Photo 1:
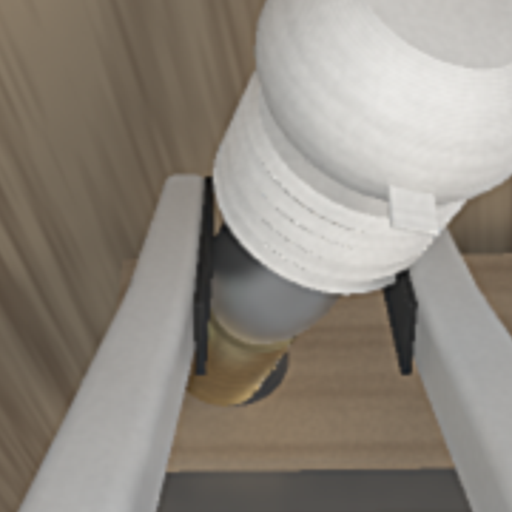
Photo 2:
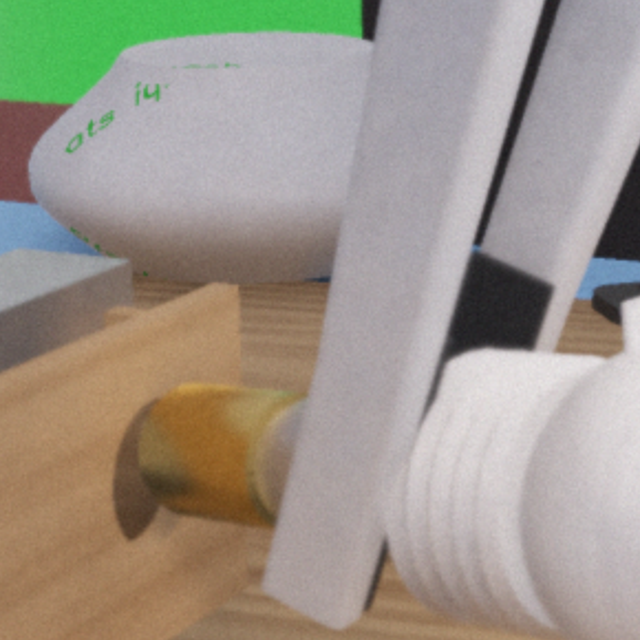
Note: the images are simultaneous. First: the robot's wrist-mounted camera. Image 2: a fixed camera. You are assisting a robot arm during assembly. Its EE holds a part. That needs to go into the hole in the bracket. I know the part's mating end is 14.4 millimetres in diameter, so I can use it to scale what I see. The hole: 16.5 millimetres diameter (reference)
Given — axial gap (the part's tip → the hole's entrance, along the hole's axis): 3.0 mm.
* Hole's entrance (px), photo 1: (234, 358)
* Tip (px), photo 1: (216, 361)
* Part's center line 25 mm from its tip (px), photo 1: (269, 277)
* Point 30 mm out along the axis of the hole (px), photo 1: (226, 225)
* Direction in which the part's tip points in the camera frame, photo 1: [-0.30, 0.60, 0.74]
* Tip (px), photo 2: (188, 449)
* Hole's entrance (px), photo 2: (154, 473)
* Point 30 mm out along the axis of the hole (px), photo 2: (402, 513)
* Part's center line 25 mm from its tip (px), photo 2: (345, 469)
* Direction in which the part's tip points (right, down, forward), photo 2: [-0.64, -0.13, 0.76]
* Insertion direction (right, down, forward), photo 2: [-0.86, -0.16, 0.48]
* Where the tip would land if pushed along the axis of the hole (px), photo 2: (165, 445)
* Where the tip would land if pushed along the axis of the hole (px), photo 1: (217, 373)
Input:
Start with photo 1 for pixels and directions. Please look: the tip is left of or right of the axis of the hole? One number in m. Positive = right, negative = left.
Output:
-0.0027
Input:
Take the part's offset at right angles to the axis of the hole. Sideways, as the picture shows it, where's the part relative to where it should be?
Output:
Too far left
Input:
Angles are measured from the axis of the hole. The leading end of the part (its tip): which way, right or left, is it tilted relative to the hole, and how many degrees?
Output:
Left, 18°
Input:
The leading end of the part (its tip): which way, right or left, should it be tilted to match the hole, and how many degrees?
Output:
Right, 18°
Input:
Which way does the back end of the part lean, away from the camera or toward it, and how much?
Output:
Toward the camera, 10 degrees.
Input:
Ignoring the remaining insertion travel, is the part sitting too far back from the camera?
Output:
No.
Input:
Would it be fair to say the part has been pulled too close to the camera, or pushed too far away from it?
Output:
pulled
